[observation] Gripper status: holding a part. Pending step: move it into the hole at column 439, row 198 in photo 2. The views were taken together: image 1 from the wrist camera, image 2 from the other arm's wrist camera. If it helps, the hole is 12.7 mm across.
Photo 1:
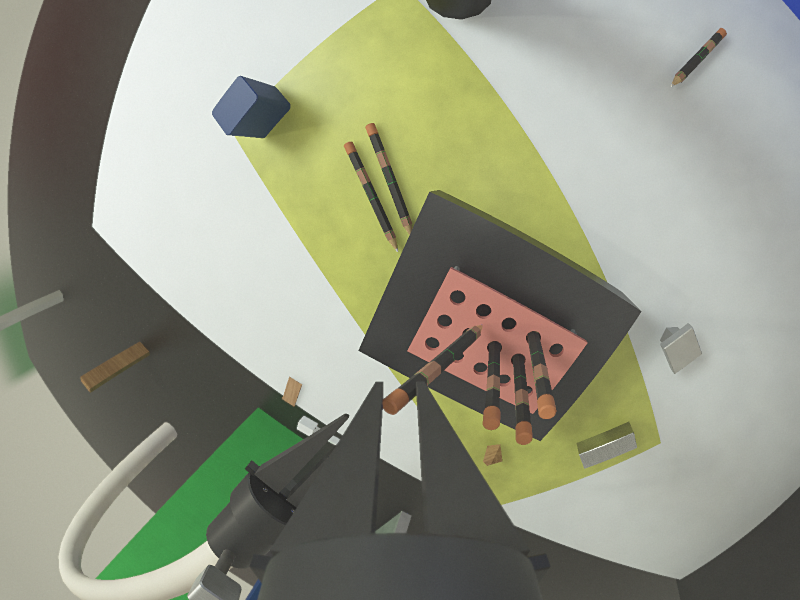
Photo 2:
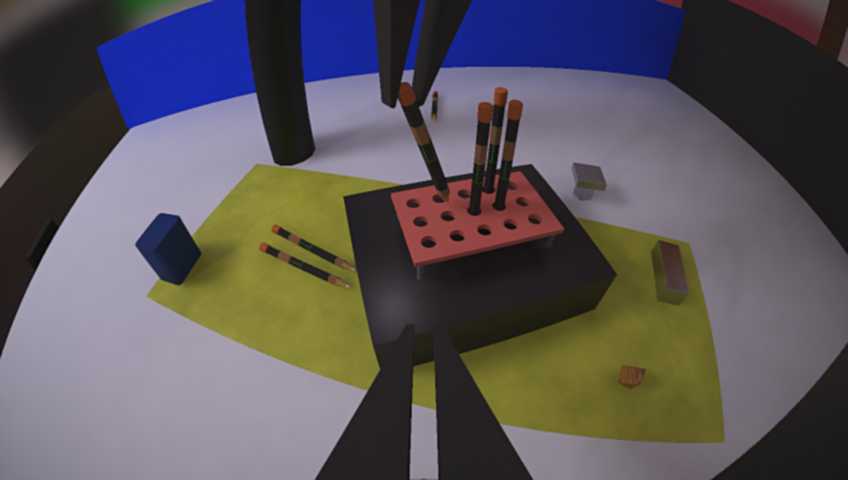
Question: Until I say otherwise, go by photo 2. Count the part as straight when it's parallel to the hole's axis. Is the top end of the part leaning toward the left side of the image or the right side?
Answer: Left side
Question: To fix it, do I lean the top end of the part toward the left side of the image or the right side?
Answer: Right side
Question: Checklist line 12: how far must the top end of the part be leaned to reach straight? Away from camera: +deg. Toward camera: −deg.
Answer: 14°
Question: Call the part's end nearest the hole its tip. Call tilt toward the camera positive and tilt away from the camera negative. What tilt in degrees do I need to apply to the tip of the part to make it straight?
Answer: +14°
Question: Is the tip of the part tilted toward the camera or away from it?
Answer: away
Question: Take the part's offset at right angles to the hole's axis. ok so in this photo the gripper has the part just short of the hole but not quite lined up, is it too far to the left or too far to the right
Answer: too far to the right
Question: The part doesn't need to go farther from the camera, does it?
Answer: Yes, it does.
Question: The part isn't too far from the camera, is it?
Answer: No, it isn't.
